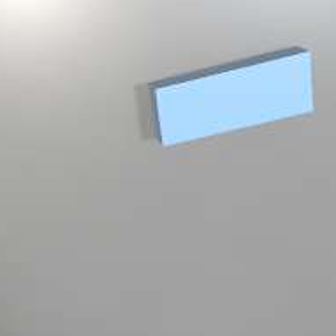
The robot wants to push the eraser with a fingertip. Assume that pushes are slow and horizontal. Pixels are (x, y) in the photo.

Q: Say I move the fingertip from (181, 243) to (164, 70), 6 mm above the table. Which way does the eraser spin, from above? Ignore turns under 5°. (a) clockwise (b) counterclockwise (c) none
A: a

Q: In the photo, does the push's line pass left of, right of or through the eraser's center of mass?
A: Left of it

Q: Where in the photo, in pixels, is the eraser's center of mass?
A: (229, 96)

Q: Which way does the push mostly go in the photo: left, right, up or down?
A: up
